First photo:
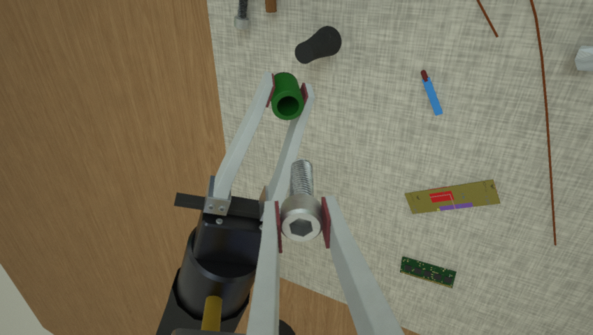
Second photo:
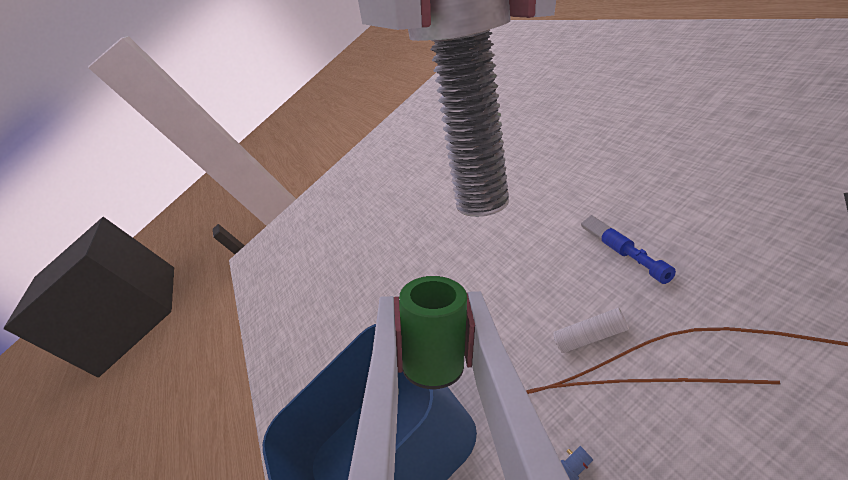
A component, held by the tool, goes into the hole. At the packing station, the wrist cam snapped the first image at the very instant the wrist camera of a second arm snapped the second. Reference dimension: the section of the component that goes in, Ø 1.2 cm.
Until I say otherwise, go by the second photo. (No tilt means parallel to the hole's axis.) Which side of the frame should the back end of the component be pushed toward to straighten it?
Right

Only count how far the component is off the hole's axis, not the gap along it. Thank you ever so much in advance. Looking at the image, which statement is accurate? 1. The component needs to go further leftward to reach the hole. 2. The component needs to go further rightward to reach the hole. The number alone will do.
1

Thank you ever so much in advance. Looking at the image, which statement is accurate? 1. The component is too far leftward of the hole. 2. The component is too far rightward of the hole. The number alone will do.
2

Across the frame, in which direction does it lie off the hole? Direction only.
right

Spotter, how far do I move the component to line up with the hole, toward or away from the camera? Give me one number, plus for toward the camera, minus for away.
-14.3 mm

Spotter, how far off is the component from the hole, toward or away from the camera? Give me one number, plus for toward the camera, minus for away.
+14.3 mm

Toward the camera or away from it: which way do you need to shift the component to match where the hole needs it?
Away
